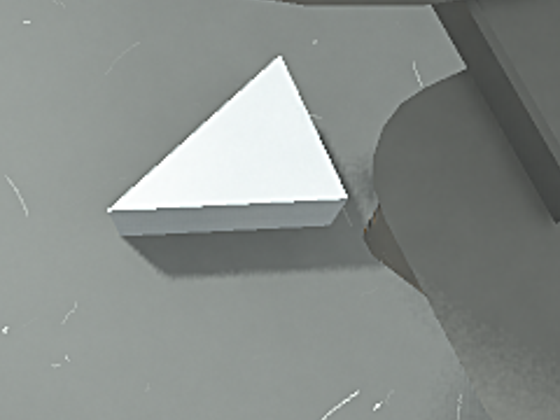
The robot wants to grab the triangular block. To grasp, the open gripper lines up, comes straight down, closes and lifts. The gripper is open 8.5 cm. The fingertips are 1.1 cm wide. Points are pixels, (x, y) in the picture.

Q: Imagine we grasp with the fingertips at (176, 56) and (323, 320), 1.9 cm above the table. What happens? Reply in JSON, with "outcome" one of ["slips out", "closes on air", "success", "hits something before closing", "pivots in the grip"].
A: {"outcome": "success"}
